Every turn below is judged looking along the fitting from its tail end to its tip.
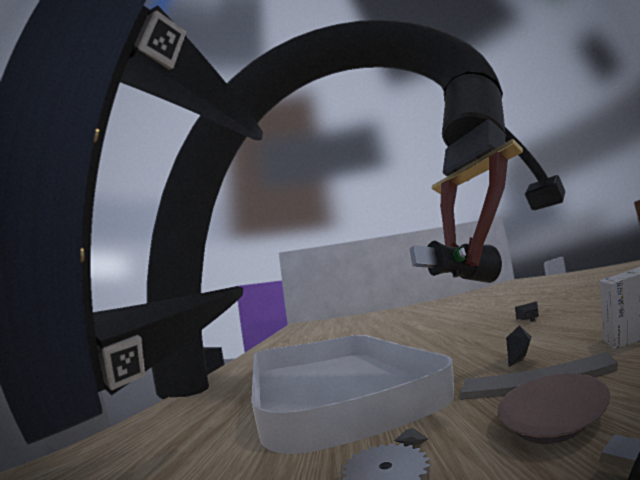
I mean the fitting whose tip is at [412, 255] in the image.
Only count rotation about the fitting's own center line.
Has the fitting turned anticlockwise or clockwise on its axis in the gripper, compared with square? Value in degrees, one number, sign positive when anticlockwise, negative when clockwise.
-18
